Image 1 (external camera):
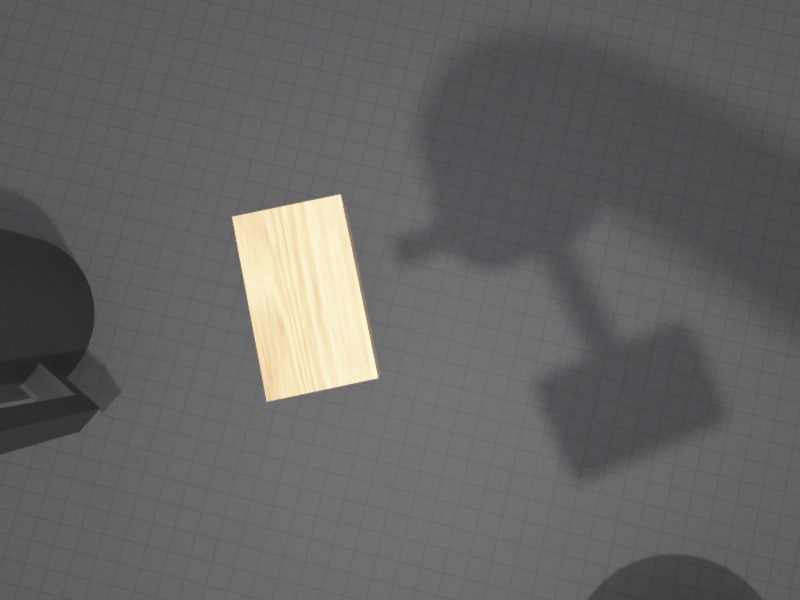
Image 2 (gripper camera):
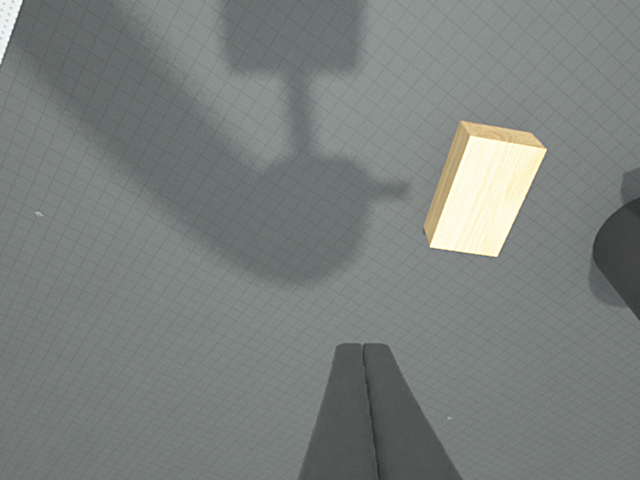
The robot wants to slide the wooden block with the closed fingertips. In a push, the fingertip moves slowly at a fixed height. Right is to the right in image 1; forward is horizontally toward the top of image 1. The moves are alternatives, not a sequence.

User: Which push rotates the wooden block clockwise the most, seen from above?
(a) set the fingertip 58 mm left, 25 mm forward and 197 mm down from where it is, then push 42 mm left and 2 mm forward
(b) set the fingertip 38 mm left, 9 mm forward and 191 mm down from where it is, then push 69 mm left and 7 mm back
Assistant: (b)

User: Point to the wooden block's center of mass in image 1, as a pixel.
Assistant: (309, 298)

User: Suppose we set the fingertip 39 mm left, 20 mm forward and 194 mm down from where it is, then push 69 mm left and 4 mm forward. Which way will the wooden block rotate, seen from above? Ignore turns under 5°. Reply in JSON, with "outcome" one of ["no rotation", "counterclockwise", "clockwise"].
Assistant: {"outcome": "clockwise"}

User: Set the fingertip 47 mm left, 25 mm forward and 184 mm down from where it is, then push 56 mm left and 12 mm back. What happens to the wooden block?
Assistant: It slides, and turns clockwise by about 25° (seen from above).

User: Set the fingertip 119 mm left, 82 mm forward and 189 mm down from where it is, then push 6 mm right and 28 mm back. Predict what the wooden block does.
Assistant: It slides along with almost no turn.

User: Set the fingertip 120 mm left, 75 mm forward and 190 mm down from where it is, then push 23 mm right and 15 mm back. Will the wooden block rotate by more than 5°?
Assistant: Yes

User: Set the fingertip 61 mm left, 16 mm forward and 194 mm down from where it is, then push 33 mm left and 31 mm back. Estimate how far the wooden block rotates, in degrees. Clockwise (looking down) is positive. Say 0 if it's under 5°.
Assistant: 27
